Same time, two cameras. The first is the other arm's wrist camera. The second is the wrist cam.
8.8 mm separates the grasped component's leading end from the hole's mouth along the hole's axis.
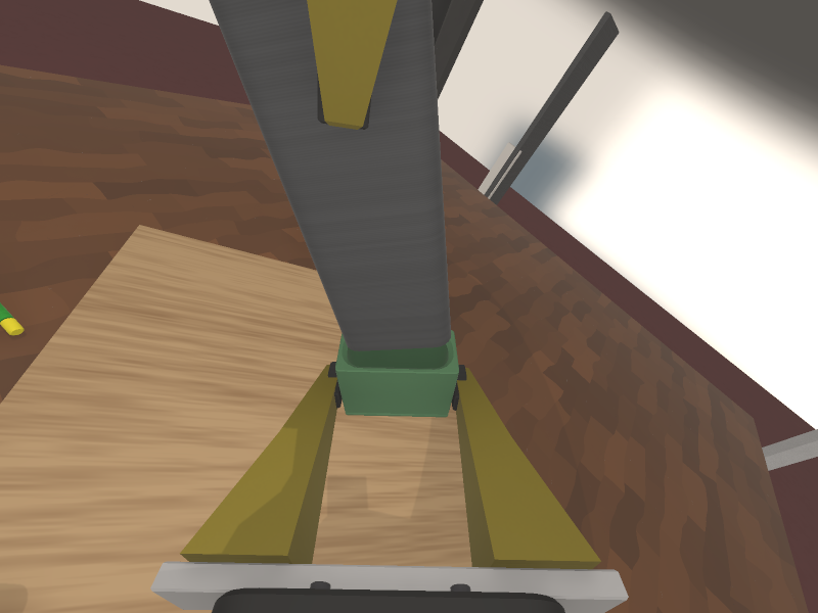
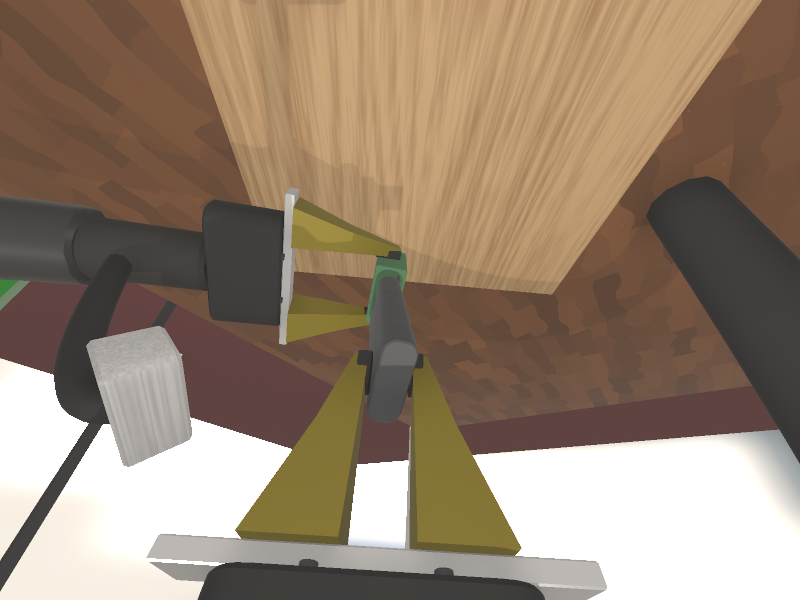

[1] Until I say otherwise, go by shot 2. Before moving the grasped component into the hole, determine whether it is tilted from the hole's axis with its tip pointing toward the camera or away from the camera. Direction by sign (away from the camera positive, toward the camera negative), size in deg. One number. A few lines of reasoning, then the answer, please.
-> If it were straight, the grasped component would be seen about 29° from end-on
It's seen about 20° from end-on
Its rear end leans 29 - 20 = 9° toward the camera, so its tip points away from the camera
So: +9

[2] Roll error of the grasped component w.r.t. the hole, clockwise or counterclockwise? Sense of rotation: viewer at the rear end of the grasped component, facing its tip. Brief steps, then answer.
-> Across its tip, its midline runs from (375, 301) to (394, 305)
Matched to the hole, that would run from (375, 302) to (394, 305)
So it's rolled about 2° clockwise
So: clockwise

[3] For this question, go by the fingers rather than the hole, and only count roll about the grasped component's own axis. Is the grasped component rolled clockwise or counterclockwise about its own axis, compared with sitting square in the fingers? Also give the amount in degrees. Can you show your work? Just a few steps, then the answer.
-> Across its tip, its midline runs from (375, 301) to (394, 305)
Square in the fingers, that would run from (374, 303) to (394, 304)
So it's rolled about 11° clockwise
So: clockwise, 11°

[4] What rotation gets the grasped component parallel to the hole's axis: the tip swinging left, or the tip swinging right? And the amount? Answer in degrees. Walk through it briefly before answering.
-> Tip at (384, 303)
50 mm back along its center line: (387, 334)
If it were straight, that would be at (381, 346)
The difference has a component of 4.8 px right
At about 1.78 px/mm, that's 4.8 / 1.78 = 2.7 mm
Its rear end leans asin(2.7 / 50) = 3° that way, so its tip points left
So: right, 3°

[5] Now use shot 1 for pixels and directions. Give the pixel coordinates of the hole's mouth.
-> (397, 348)

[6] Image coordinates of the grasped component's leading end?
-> (398, 335)

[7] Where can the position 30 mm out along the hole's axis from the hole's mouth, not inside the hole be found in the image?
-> (398, 294)

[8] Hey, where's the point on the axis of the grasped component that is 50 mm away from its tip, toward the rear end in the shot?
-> (371, 216)

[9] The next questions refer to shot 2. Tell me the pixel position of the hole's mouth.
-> (385, 298)

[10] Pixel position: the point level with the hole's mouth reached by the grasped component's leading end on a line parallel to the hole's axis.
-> (385, 297)

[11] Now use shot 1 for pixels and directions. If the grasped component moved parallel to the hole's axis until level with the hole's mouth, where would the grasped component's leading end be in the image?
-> (397, 349)

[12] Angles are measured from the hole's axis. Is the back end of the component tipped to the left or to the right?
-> left

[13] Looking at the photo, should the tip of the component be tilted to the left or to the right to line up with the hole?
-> To the left.
